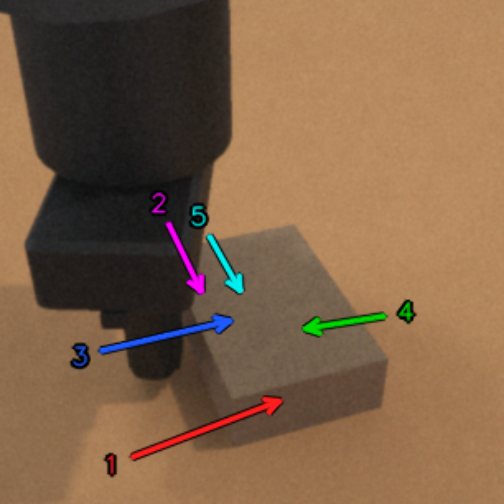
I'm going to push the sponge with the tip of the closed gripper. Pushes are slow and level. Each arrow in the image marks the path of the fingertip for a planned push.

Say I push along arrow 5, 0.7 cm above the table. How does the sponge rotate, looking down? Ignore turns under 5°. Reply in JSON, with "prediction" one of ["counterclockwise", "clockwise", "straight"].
{"prediction": "straight"}

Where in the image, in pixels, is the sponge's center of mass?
[267, 324]

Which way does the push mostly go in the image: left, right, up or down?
down

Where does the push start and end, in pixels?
From [209, 236] to [240, 290]
